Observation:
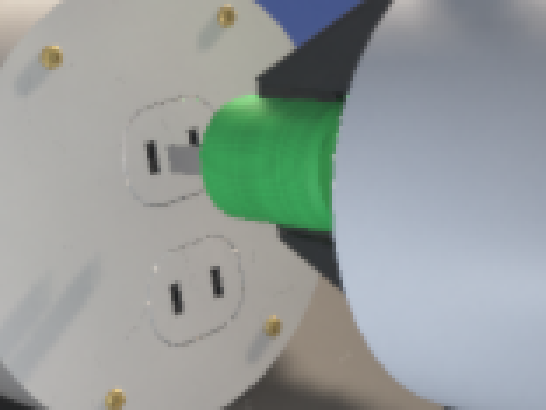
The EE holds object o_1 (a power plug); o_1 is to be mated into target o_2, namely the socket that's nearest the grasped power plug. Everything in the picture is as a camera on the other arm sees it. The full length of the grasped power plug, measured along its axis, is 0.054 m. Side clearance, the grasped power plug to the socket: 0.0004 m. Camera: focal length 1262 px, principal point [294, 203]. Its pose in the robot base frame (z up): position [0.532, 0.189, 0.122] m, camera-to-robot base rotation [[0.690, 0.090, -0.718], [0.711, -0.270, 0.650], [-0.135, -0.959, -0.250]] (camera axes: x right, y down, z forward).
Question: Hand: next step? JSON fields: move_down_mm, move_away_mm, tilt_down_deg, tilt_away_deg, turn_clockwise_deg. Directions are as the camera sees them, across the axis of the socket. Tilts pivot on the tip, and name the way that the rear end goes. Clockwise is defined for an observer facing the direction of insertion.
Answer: {"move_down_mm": 0.2, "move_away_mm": 0.2, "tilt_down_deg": 0, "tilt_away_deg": 0, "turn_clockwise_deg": 0}
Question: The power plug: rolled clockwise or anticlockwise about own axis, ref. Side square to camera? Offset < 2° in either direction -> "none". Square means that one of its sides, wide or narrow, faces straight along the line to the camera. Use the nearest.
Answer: anticlockwise
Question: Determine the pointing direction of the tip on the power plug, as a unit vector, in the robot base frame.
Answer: [-1.00, 0.00, -0.01]
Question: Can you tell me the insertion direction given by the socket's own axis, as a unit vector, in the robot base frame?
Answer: [-1.00, 0.00, 0.00]
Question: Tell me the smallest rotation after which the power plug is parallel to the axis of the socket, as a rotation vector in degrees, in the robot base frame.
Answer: [0, 0, 0]
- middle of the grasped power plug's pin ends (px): [191, 151]
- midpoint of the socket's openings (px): [174, 150]
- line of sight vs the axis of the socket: 38°
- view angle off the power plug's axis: 39°
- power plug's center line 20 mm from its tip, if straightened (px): [249, 157]
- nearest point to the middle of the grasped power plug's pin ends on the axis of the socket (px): [192, 152]
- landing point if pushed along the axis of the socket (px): [173, 150]
